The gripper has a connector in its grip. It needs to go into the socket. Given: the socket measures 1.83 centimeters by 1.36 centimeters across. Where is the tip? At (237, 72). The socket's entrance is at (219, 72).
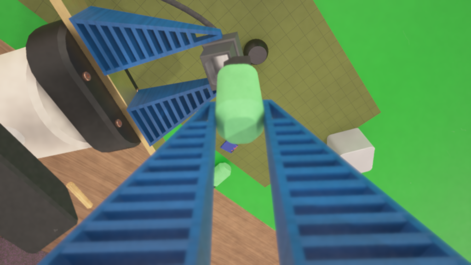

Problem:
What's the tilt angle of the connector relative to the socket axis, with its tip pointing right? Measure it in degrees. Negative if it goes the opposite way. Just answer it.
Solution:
-9
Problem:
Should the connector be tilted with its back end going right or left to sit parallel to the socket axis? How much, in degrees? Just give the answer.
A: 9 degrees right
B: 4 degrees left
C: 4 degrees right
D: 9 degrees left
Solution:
D
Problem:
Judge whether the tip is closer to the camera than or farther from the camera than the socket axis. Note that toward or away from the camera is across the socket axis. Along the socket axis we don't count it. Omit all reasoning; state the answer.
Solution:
Closer
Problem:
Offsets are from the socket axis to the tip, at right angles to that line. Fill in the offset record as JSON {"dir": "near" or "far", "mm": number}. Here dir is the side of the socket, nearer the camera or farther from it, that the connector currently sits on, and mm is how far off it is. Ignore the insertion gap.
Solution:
{"dir": "near", "mm": 8}
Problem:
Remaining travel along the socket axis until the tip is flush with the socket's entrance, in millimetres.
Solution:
7 mm
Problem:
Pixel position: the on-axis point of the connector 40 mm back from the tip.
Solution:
(240, 120)
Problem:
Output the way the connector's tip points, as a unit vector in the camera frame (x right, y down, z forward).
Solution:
[-0.02, -0.66, 0.75]
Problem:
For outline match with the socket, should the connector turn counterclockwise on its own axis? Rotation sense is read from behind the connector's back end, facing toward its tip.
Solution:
Yes
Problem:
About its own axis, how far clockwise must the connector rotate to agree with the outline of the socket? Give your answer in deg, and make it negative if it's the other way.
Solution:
-13
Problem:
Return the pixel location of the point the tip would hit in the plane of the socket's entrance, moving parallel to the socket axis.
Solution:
(239, 65)
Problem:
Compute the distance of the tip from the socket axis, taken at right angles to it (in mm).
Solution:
12 mm
